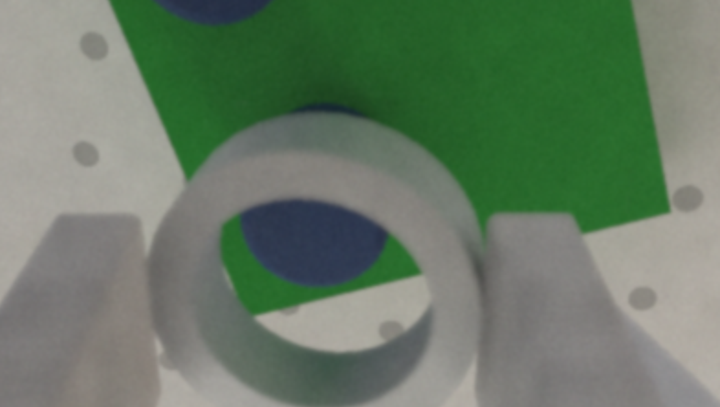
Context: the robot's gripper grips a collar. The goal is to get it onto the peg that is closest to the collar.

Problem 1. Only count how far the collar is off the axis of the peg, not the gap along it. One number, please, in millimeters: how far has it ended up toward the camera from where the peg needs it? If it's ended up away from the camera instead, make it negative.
+7.9 mm
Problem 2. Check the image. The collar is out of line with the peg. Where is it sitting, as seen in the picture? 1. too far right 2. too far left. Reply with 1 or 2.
1
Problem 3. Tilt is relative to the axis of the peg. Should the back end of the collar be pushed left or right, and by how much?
Right, 5.4°
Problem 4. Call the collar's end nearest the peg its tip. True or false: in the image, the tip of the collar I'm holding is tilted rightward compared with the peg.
True
